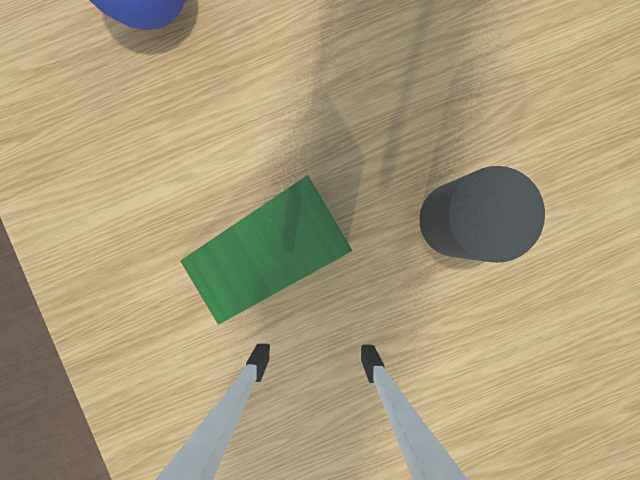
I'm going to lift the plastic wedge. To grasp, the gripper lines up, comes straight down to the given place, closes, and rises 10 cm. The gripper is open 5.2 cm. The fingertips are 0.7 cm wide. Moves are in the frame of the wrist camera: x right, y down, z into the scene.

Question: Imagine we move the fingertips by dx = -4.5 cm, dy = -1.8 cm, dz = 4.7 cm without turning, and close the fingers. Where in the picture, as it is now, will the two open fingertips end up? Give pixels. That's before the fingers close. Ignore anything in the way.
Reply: (221, 301) and (291, 302)

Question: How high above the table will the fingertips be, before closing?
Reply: 0.7 cm

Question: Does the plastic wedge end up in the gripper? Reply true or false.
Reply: false
